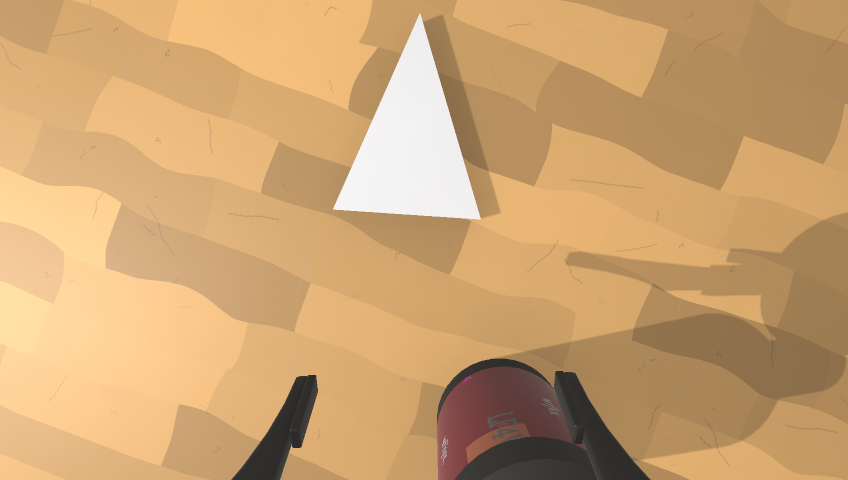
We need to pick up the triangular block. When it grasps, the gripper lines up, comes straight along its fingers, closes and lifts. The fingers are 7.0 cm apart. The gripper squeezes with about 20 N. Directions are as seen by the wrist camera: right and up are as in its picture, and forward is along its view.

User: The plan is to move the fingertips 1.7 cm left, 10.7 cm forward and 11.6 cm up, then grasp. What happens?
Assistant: It's held firmly, and lifts cleanly.

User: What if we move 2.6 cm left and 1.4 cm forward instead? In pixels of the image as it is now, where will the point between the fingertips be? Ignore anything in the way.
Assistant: (353, 369)

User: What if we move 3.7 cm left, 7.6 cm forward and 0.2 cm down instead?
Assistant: (346, 338)

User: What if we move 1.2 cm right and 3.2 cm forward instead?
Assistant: (466, 356)

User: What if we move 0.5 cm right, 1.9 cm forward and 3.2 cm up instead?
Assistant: (449, 268)

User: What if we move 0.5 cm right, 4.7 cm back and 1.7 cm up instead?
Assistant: (463, 357)

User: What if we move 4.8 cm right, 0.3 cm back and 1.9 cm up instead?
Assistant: (599, 318)

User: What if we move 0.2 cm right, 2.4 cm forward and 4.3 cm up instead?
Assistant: (440, 234)
